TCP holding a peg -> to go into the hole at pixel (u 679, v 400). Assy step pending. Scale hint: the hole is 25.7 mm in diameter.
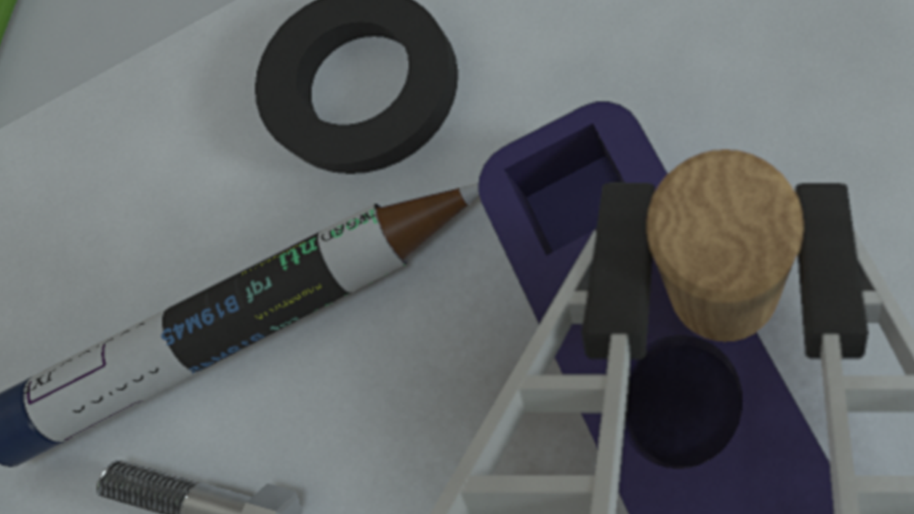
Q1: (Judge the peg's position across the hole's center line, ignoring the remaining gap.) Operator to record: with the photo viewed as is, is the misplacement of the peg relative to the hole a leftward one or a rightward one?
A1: Rightward

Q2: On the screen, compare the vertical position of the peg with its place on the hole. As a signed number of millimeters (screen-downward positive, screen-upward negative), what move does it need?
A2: +22.4 mm

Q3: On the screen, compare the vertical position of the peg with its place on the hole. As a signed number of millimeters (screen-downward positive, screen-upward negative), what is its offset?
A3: -22.4 mm

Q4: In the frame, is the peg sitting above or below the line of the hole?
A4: Above
